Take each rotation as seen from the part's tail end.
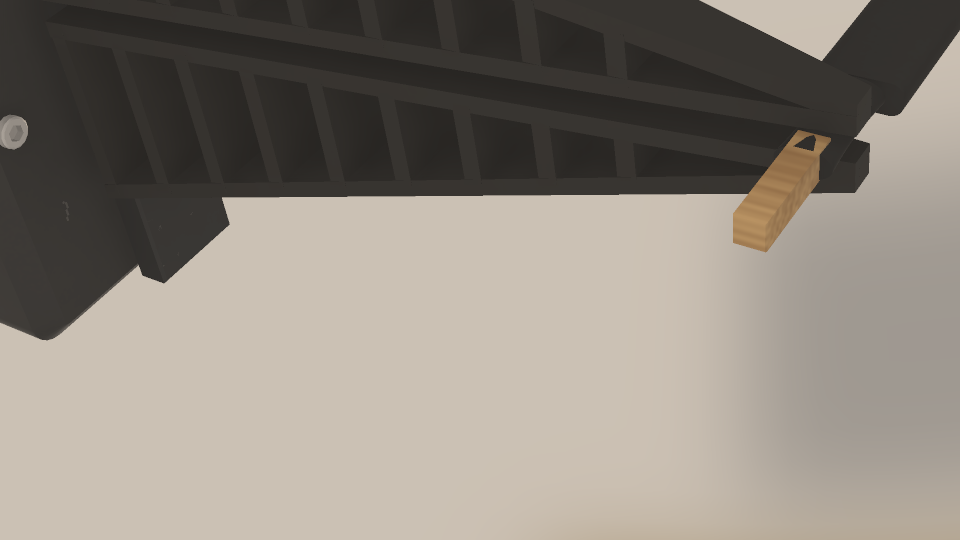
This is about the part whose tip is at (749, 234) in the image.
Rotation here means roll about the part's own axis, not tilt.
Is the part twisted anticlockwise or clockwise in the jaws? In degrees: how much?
1° anticlockwise
